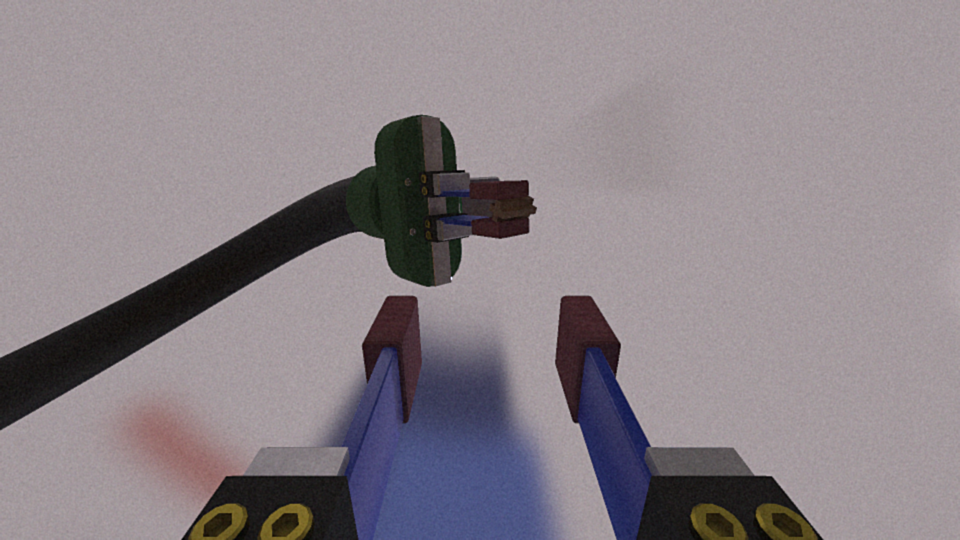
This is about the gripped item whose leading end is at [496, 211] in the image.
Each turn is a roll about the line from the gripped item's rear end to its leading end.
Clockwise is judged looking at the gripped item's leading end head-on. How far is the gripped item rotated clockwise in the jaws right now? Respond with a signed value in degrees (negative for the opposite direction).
+21
